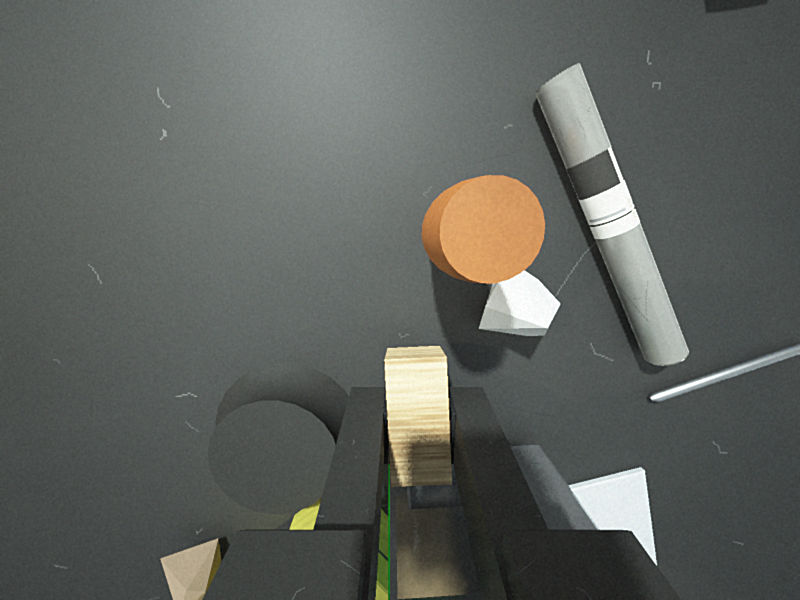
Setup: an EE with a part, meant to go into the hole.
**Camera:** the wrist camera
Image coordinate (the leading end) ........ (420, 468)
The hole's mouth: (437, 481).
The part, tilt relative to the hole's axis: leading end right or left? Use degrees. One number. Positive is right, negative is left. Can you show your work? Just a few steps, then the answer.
Leading end at (420, 468)
30 mm back along its center line: (415, 377)
If it were straight, that would be at (416, 383)
The difference has a component of 1.6 px left
At about 3.17 px/mm, that's 1.6 / 3.17 = 0.5 mm
Its tail end leans asin(0.5 / 30) = 1° that way, so its leading end points right
Answer: 1
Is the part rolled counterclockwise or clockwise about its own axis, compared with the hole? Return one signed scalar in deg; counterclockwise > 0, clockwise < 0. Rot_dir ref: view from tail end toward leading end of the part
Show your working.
Across its leading end, its midline runs from (392, 469) to (447, 467)
Matched to the hole, that would run from (392, 470) to (447, 466)
So it's rolled about 2° clockwise
Answer: -2
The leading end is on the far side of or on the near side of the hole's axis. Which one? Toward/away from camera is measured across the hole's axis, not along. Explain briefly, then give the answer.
Leading end at (420, 468), hole at (437, 481)
Gap along the axis ≈ 9.8 mm
Pushed straight in, it lands at (420, 494)
Its miss has a component of 12.8 px to the near side
Scale that way ≈ 2.25 px/mm
Offset = 12.8 / 2.25 = 5.7 mm
Answer: near side
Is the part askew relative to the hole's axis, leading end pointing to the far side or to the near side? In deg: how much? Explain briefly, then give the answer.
If it were straight, the part would be seen about 51° from end-on
It's seen about 60° from end-on
Its tail end leans 60 - 51 = 9° to the far side, so its leading end points to the near side
Answer: 9° to the near side
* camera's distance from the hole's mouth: 13.0 cm
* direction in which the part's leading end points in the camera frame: [0.05, 1.00, 0.03]
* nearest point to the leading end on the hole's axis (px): (436, 457)
